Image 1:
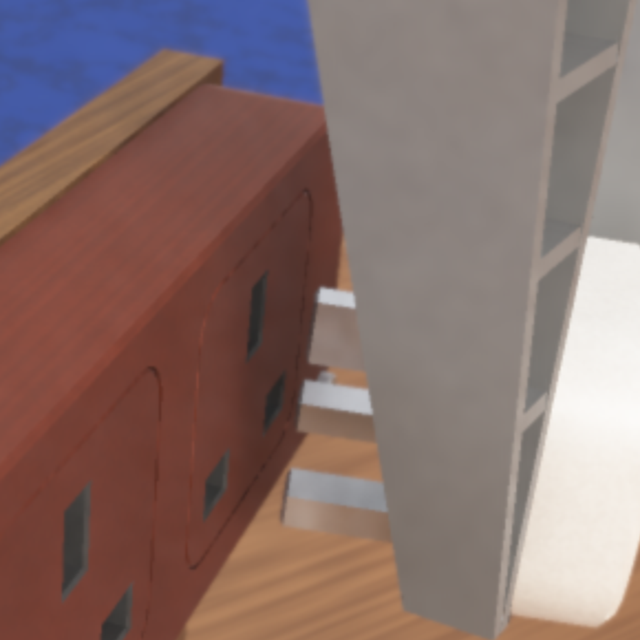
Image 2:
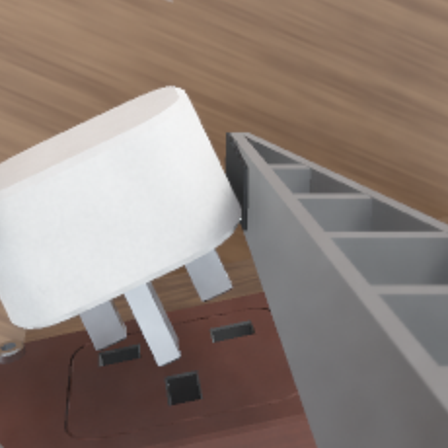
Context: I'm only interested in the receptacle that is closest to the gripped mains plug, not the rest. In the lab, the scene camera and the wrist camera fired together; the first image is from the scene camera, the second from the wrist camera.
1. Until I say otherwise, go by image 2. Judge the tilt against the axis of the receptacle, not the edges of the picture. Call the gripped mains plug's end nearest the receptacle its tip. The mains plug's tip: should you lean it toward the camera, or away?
away
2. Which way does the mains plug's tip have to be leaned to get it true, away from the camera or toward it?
Away
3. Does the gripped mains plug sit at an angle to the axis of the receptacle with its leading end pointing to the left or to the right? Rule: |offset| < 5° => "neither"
right
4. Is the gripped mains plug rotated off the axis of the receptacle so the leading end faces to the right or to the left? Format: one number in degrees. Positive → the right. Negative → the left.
+13.0
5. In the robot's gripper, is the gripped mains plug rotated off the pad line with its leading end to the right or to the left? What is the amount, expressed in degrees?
right, 25.5°
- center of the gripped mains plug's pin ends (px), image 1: (301, 380)
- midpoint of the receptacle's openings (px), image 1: (252, 372)
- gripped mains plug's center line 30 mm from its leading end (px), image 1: (549, 419)
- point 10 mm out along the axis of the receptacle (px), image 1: (332, 390)
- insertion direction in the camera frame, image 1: [-0.96, -0.21, 0.21]
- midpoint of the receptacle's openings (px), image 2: (179, 366)
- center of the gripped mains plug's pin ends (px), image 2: (167, 337)
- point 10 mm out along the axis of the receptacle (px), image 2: (167, 314)
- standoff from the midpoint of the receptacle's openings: 5.8 mm
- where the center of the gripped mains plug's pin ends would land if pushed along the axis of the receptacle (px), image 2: (174, 367)
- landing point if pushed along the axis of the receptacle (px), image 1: (254, 370)
